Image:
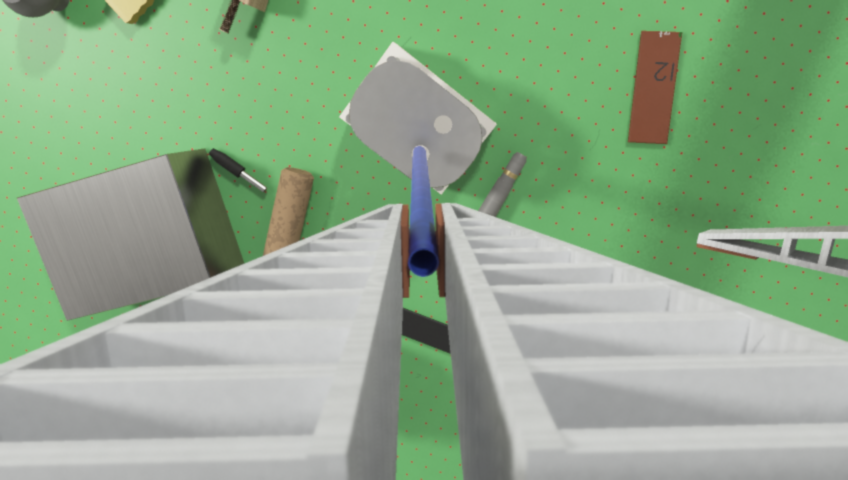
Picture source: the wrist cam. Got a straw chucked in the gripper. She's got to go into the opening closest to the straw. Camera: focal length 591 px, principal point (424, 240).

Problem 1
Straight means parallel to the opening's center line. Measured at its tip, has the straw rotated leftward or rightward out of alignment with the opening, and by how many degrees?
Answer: Leftward, 2°
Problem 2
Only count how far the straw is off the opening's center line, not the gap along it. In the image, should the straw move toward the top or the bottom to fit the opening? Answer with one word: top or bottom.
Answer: bottom
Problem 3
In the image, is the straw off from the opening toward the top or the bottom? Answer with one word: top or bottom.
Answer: top
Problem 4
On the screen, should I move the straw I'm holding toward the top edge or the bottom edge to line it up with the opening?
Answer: bottom
